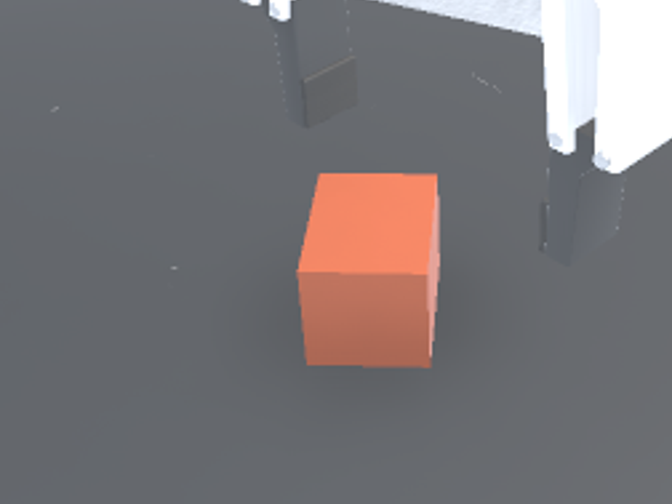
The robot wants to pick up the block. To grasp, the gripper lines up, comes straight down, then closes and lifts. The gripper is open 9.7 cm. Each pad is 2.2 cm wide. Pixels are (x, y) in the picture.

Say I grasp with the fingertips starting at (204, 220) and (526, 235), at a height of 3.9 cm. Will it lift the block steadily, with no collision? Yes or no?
No
